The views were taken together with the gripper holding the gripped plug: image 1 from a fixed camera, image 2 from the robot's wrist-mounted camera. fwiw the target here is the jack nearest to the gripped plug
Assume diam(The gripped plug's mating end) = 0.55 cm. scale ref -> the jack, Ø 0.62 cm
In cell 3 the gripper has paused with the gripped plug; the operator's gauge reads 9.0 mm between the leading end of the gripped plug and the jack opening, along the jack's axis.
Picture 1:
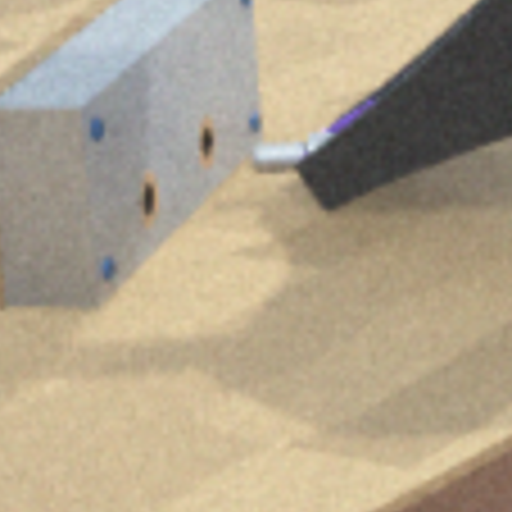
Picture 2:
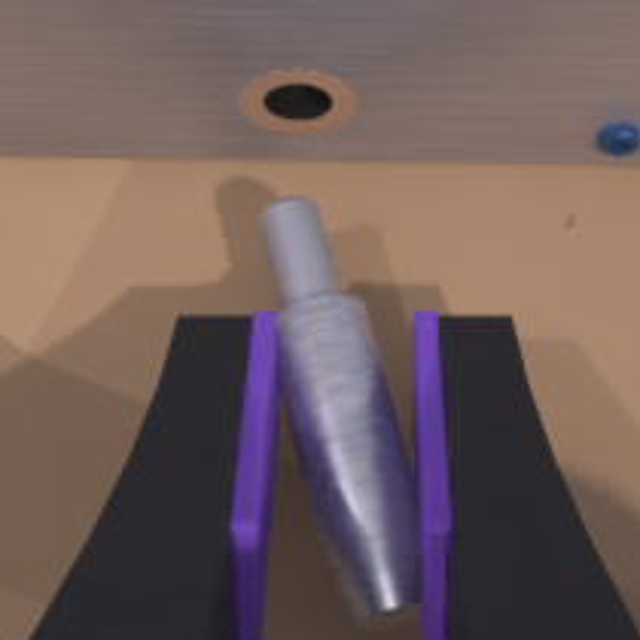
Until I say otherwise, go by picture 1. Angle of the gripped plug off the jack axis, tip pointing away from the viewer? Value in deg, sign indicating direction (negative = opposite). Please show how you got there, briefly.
If it were straight, the gripped plug would be seen about 73° from end-on
It's seen about 86° from end-on
Its rear end leans 86 - 73 = 13° away from the viewer, so its tip points toward the viewer
Final answer: -13

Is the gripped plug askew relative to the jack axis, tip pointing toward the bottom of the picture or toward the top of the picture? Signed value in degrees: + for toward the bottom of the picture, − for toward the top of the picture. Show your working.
Tip at [251, 160]
10 mm back along its center line: [304, 156]
If it were straight, that would be at [302, 161]
The difference has a component of 4.3 px toward the top of the picture
At about 5.29 px/mm, that's 4.3 / 5.29 = 0.8 mm
Its rear end leans asin(0.8 / 10) = 5° that way, so its tip points toward the bottom of the picture
Final answer: +5
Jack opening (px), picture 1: [206, 142]
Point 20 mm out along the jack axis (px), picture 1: [307, 144]
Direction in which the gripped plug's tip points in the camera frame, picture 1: [-0.98, 0.06, 0.20]
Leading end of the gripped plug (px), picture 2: [286, 207]
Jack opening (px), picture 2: [298, 102]
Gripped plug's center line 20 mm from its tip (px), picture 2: [341, 418]
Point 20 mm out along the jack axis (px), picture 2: [292, 307]
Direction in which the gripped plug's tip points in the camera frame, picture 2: [-0.25, -0.81, 0.53]
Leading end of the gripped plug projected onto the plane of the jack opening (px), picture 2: [289, 120]
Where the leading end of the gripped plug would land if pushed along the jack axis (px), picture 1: [206, 159]

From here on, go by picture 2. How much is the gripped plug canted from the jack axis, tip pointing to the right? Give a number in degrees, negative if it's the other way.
-14

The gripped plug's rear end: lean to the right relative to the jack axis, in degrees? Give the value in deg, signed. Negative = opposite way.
+14

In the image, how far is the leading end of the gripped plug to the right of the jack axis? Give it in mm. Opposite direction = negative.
-0.7

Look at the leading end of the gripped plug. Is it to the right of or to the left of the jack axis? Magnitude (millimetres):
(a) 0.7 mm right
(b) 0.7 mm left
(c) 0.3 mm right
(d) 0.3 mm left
b
